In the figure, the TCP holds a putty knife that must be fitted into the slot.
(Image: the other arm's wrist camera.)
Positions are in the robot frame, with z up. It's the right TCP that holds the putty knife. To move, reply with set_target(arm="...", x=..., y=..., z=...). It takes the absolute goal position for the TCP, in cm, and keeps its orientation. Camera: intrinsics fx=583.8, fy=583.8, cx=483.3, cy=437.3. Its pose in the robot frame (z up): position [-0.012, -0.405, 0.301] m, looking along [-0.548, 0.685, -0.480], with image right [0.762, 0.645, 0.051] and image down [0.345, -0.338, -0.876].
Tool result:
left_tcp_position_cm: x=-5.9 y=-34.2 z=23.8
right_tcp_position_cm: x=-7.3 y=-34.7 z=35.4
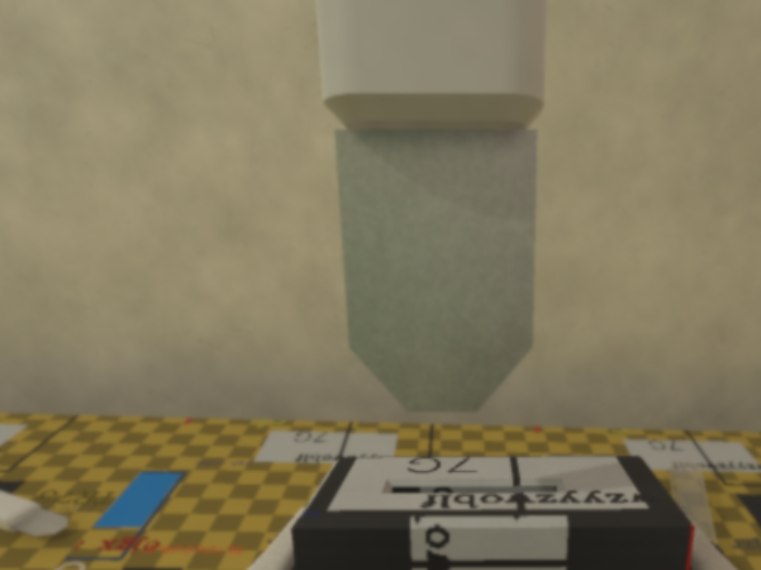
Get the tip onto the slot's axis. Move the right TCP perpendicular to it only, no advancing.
set_target(arm="right", x=-7.6, y=-33.8, z=35.3)
